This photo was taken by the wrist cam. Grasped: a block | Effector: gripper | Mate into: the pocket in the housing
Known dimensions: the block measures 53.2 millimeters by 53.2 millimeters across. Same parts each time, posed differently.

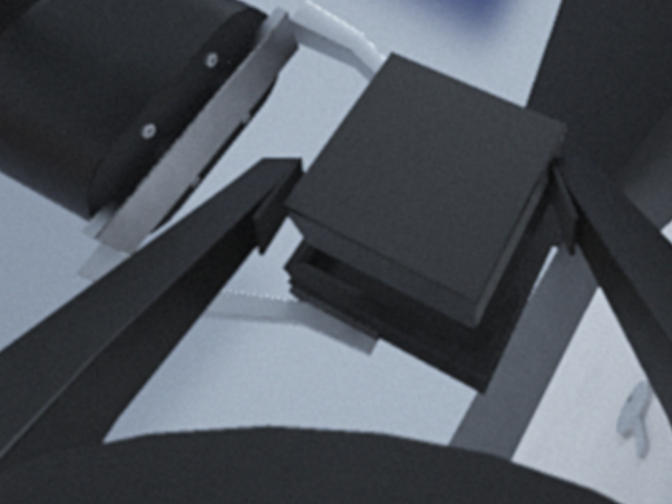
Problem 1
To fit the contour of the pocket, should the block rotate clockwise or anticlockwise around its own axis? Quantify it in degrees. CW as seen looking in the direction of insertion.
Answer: 0°
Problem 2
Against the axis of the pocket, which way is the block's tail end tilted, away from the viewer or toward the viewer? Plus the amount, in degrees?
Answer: 0°
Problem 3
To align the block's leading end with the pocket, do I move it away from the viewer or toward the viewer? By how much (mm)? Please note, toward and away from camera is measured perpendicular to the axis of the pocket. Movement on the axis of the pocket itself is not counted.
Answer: away, 2.7 mm

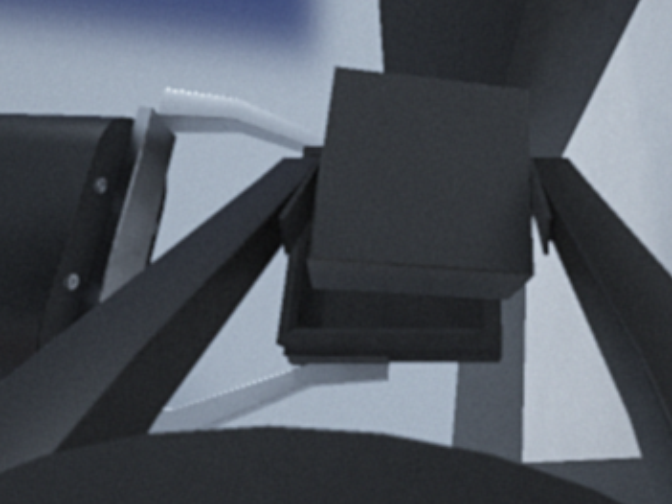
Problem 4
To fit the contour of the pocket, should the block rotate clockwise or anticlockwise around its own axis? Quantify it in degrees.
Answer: anticlockwise, 1°
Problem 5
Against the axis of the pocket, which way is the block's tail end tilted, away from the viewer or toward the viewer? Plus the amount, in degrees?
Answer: toward, 3°
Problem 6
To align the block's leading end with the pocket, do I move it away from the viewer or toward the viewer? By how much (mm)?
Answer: away, 3.8 mm

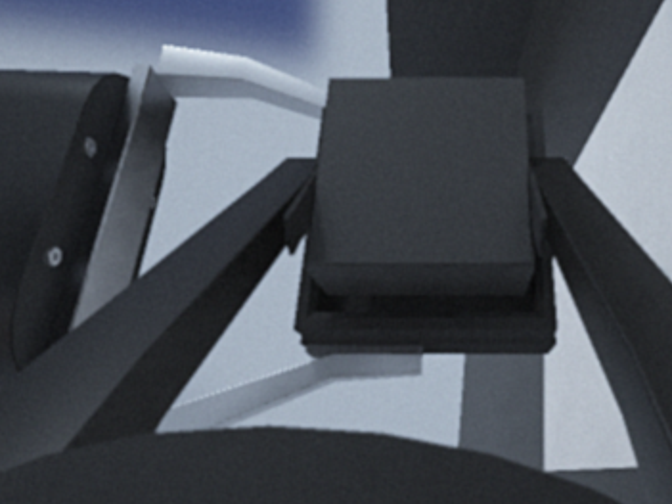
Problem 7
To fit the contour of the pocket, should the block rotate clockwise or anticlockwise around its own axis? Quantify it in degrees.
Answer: 0°
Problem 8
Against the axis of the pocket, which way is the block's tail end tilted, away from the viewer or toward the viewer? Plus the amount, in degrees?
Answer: 0°
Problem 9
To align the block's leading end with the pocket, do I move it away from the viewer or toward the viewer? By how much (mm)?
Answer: 0.0 mm

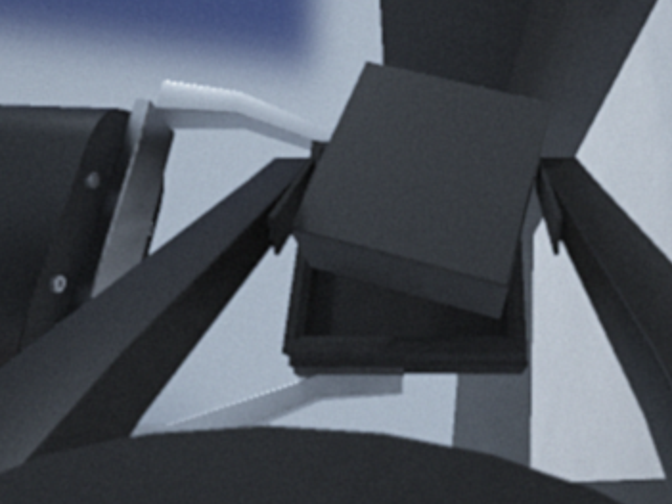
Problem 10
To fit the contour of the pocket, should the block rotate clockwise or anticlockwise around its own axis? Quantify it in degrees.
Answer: anticlockwise, 15°
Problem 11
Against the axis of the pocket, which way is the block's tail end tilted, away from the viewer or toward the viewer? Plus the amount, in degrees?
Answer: away, 2°
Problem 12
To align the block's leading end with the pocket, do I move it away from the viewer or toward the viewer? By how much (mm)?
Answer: toward, 1.2 mm

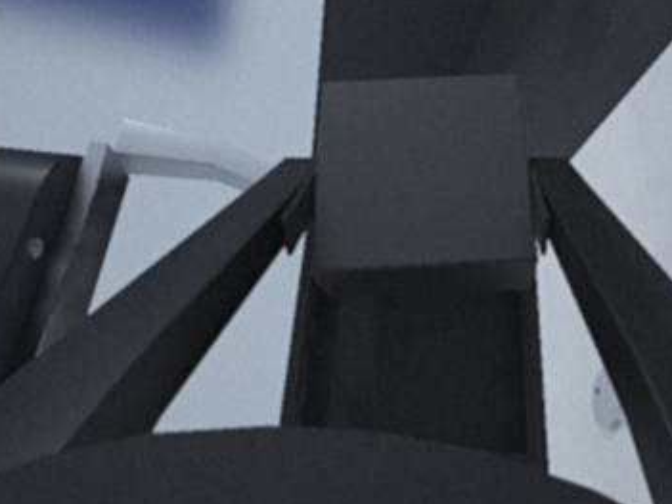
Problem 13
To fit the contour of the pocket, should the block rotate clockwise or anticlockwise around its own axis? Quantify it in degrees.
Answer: clockwise, 3°
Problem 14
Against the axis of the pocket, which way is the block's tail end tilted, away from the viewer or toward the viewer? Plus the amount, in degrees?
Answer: toward, 5°
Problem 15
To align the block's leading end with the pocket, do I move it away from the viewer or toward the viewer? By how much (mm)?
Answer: toward, 32.5 mm

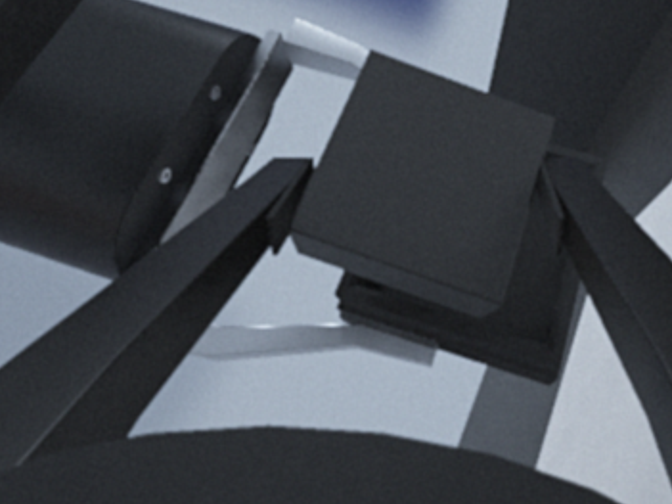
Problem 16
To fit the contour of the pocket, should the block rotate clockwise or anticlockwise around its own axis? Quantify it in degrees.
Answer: 0°
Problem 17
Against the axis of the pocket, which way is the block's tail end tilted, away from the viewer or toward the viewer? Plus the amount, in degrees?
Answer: toward, 6°

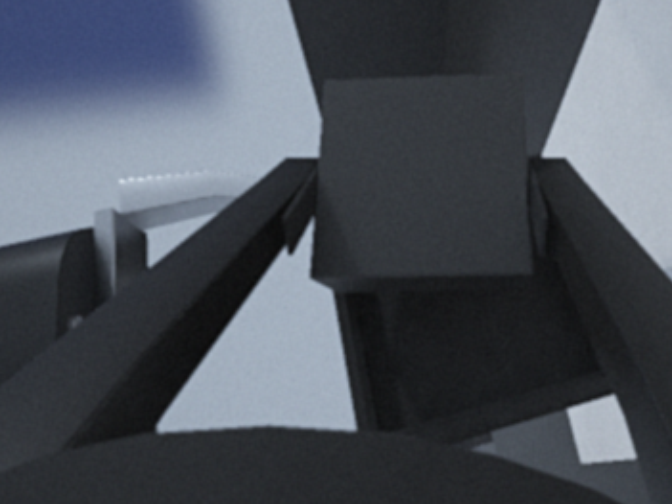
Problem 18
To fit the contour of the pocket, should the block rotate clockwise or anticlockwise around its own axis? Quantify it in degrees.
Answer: anticlockwise, 15°
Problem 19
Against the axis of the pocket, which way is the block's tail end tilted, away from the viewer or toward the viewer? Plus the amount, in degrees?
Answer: toward, 6°
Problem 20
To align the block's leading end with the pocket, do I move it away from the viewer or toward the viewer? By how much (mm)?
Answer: toward, 26.7 mm

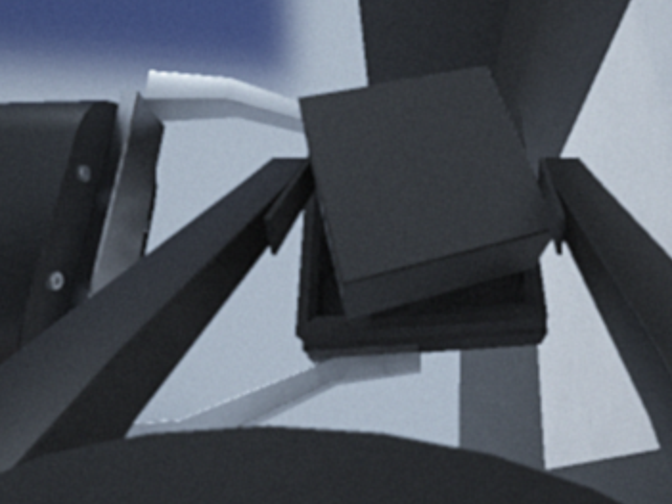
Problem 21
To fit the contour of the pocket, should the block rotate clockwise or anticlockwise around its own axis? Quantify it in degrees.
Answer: clockwise, 14°
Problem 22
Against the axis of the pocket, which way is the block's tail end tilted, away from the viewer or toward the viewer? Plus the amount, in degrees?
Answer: away, 1°
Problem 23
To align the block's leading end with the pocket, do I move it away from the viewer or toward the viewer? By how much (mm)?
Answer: away, 3.3 mm
